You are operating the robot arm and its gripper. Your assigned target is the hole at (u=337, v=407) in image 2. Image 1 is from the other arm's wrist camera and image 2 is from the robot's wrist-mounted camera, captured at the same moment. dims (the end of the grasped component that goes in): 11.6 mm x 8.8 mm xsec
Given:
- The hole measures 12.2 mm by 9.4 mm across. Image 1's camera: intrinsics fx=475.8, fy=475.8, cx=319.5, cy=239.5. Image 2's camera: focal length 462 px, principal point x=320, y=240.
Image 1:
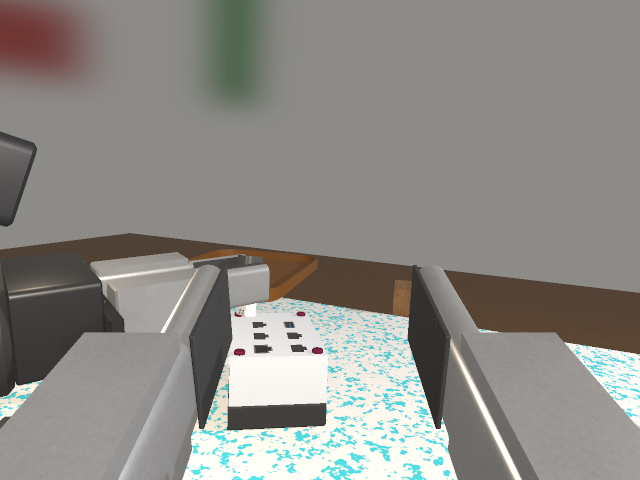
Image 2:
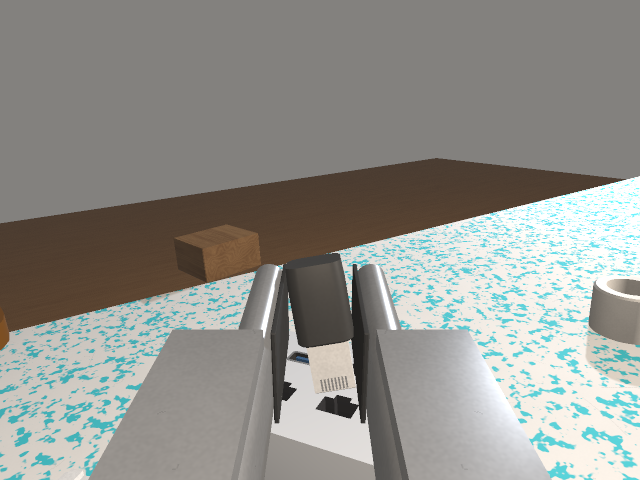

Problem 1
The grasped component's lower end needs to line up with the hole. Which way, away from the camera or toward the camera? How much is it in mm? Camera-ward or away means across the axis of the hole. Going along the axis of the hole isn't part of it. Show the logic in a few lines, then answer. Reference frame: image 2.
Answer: Image 2: leading end at x=335, y=385, hole at x=337, y=407
Image 1: leading end at x=245, y=315, hole at x=259, y=336
Let g be the gap along the axis, d the offset away from image 2's camera, and s the offset to the right in image 2
s ≈ -0.2 mm
In image 2 it looks 5.8 mm out along the axis: 0.8 g + 0.6 d = 5.8
In image 1 it looks -9.0 mm across the axis (right is positive): 0.87 d + 0.49 s = -9.0
Solving: g = 14.9 mm, d = -10.2 mm
So: 10.2 mm away
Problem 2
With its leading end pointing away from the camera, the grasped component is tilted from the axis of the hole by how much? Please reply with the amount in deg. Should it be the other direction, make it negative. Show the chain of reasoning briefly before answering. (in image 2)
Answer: If it were straight, the grasped component would be seen about 55° from end-on
It's seen about 63° from end-on
Its top leans 63 - 55 = 8° away from the camera, so its leading end points toward the camera
So: -8
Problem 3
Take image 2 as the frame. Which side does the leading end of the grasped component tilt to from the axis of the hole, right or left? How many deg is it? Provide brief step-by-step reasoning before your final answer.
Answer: Leading end at x=335, y=385
30 mm back along its center line: x=317, y=285
If it were straight, that would be at x=330, y=289
The difference has a component of 13.4 px left
At about 3.67 px/mm, that's 13.4 / 3.67 = 3.7 mm
Its top leans asin(3.7 / 30) = 7° that way, so its leading end points right
So: 7° right
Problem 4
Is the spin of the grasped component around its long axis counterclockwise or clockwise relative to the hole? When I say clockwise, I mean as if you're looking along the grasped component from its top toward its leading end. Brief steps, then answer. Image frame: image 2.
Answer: Across its leading end, its midline runs from x=315, y=388 to x=355, y=382
Matched to the hole, that would run from x=317, y=384 to x=353, y=387
So it's rolled about 26° counterclockwise
So: counterclockwise
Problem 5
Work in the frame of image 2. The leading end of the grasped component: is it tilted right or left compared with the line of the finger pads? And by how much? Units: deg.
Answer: 10° right
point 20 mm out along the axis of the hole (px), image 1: x=260, y=305
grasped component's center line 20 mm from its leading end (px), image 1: x=248, y=283
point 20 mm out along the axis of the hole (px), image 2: x=334, y=351
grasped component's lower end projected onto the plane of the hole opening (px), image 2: x=337, y=429
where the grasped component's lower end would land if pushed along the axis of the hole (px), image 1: x=244, y=338
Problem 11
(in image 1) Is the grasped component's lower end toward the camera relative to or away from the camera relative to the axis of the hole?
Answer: toward
